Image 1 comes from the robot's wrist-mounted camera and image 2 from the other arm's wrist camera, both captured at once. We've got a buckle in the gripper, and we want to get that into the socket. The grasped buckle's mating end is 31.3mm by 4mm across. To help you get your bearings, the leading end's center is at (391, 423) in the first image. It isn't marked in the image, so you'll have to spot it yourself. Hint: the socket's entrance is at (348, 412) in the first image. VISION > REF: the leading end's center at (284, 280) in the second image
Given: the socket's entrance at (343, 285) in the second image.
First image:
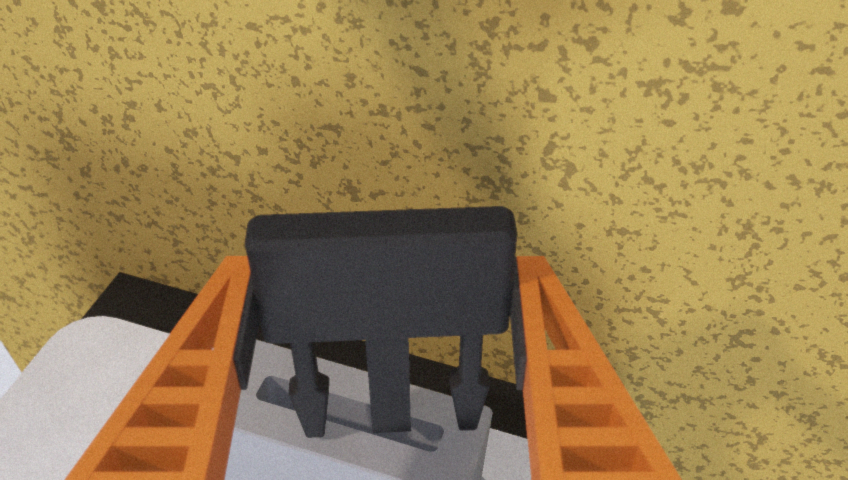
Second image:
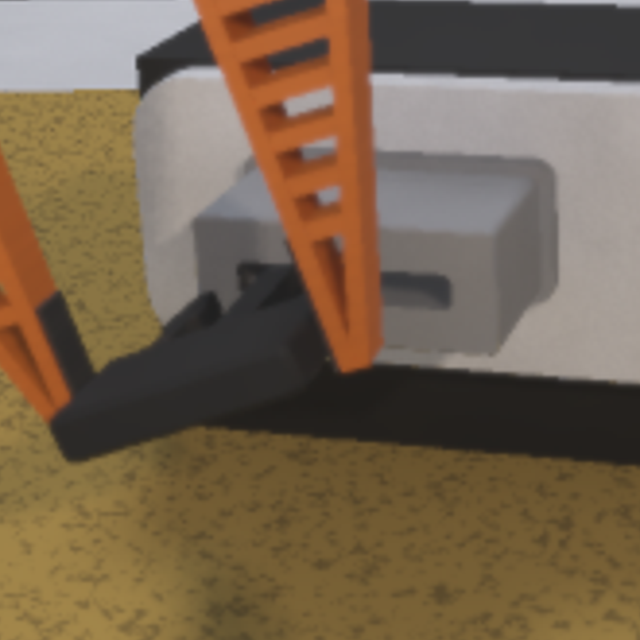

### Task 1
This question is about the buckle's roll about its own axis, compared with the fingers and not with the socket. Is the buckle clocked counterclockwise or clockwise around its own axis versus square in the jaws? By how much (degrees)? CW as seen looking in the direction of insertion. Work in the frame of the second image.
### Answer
3° counterclockwise
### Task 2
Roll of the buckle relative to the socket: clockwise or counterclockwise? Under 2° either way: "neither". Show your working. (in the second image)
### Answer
Across its leading end, its midline runs from (279, 267) to (290, 292)
Matched to the socket, that would run from (283, 267) to (285, 293)
So it's rolled about 21° counterclockwise
=> counterclockwise
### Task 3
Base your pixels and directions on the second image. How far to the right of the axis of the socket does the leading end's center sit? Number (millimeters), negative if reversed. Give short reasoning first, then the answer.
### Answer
Leading end at (284, 280), socket at (343, 285)
Gap along the axis ≈ 2.3 mm
Pushed straight in, it lands at (290, 274)
Its miss has a component of 52.8 px left
Scale that way ≈ 6.51 px/mm
Offset = 52.8 / 6.51 = 8.1 mm
=> -8.1
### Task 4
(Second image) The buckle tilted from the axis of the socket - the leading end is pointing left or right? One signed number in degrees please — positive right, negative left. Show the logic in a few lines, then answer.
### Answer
Leading end at (284, 280)
30 mm back along its center line: (212, 362)
If it were straight, that would be at (201, 361)
The difference has a component of 10.8 px right
At about 7.16 px/mm, that's 10.8 / 7.16 = 1.5 mm
Its rear end leans asin(1.5 / 30) = 3° that way, so its leading end points left
=> -3
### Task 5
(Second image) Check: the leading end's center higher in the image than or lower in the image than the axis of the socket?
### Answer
higher
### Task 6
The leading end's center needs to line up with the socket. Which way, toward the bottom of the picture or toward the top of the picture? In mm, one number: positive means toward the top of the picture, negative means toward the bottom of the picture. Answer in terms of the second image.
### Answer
-0.9
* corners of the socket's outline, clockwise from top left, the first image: (267, 374), (445, 427), (436, 453), (253, 398)
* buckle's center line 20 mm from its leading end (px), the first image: (387, 345)
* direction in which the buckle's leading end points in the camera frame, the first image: [0.00, 0.72, 0.69]
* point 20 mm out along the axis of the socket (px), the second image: (293, 338)
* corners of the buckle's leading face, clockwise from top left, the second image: (195, 295), (364, 238), (375, 264), (206, 320)
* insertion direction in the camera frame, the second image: [0.26, -0.30, 0.92]
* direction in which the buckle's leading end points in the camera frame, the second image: [0.22, -0.30, 0.93]
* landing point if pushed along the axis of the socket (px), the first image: (391, 431)
